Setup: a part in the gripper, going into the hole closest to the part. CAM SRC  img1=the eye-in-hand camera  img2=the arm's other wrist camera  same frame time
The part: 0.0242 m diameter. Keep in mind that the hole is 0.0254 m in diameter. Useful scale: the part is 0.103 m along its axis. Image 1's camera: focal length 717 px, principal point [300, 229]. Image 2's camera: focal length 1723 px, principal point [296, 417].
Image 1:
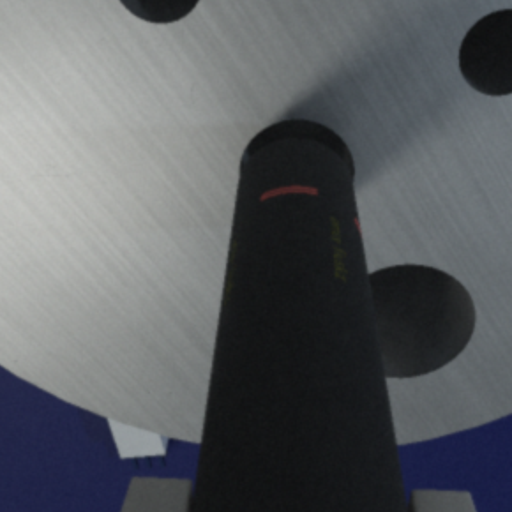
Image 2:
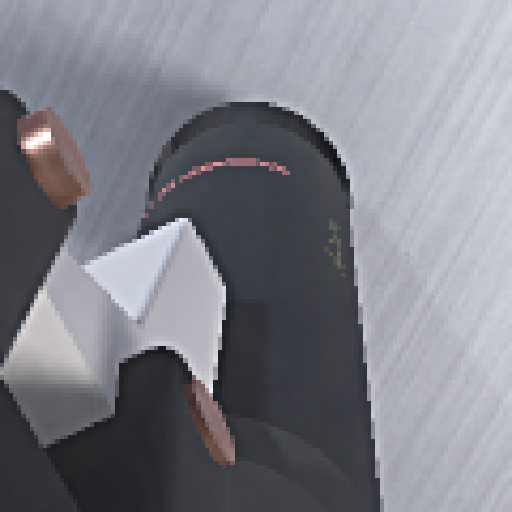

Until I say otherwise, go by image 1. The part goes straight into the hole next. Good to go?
Yes. It's lined up and straight, so guide it straight in.
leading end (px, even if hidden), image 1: [295, 187]
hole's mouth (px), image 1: [296, 173]
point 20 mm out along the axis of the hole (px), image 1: [297, 218]
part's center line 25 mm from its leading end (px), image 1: [296, 250]
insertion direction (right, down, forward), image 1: [0.00, -0.50, 0.86]
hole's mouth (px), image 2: [249, 203]
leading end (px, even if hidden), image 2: [249, 219]
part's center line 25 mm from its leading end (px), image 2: [242, 274]
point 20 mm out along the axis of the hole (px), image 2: [245, 244]
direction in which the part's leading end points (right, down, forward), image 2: [0.00, -0.35, 0.94]
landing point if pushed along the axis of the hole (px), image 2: [250, 205]
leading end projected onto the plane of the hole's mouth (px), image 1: [295, 173]
